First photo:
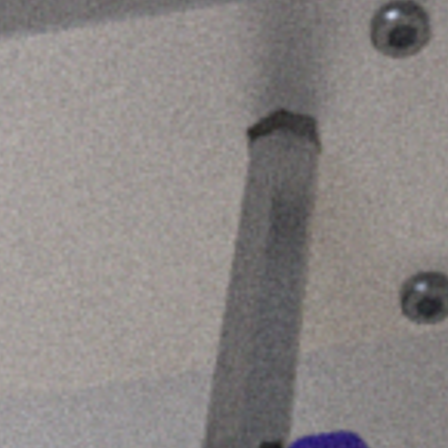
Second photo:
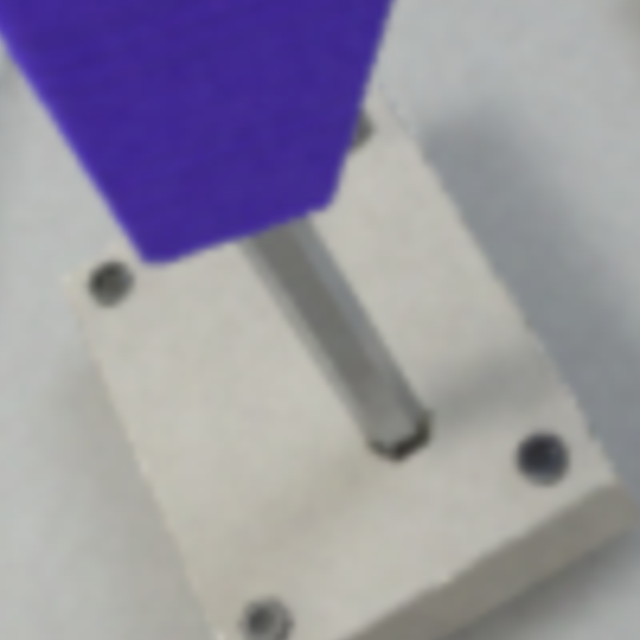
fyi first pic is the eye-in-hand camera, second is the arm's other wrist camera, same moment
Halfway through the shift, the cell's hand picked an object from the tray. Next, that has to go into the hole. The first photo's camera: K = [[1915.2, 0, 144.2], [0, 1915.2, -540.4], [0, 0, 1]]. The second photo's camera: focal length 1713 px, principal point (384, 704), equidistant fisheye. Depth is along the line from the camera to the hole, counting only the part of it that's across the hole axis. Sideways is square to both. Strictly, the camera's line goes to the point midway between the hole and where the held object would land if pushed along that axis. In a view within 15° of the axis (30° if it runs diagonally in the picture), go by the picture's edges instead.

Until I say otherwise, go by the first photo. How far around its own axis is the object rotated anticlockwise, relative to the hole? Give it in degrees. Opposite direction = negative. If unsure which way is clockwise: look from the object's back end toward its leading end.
-2
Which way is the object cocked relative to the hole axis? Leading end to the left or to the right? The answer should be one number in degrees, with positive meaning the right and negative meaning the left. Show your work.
Leading end at (285, 155)
30 mm back along its center line: (248, 428)
If it were straight, that would be at (342, 444)
The difference has a component of 89.5 px to the left
At about 13.41 px/mm, that's 89.5 / 13.41 = 6.7 mm
Its back end leans asin(6.7 / 30) = 13° that way, so its leading end points to the right
So: 13
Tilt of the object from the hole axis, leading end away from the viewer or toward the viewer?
away
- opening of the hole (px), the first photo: (284, 141)
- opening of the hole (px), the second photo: (399, 429)
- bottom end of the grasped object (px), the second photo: (393, 421)
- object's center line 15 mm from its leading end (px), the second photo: (334, 328)
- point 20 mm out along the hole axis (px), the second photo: (324, 345)
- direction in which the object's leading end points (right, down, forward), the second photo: [0.36, 0.45, 0.81]
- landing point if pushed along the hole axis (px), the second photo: (399, 428)
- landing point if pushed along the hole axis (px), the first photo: (282, 141)
